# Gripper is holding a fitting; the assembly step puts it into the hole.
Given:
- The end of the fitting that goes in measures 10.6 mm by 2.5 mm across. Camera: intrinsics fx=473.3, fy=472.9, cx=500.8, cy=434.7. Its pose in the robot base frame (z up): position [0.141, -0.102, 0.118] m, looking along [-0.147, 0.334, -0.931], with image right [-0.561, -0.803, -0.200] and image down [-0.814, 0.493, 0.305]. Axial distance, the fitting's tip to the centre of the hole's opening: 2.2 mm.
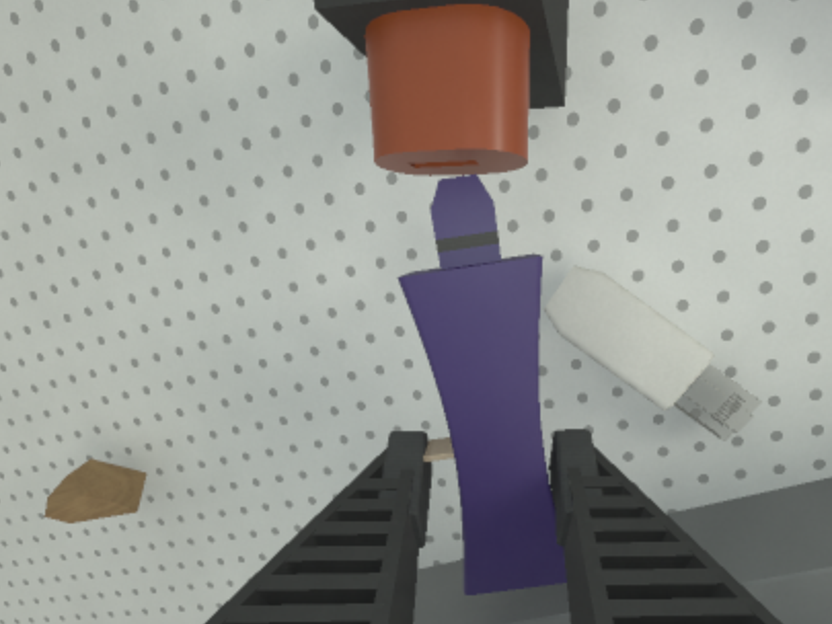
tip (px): [457, 177]
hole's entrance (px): [443, 164]
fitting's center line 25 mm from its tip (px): [481, 330]
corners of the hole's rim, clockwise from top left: [407, 163], [474, 160], [479, 164], [414, 168]
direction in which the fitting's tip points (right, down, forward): [-0.14, -0.92, -0.38]
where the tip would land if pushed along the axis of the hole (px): [457, 162]
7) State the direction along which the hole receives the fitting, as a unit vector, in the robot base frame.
[0.82, -0.57, 0.00]
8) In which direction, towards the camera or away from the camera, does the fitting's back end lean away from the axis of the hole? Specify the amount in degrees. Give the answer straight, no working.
3° away
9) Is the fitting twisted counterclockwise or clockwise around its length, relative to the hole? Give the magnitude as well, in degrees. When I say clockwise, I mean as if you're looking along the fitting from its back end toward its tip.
13° clockwise
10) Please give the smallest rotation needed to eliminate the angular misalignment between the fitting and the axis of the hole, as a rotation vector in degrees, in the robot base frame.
[3, 5, -7]
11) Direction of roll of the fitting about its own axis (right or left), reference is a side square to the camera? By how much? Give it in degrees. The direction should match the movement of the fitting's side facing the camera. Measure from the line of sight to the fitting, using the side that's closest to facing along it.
2° left
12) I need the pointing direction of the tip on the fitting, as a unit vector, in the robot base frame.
[0.88, -0.47, 0.10]
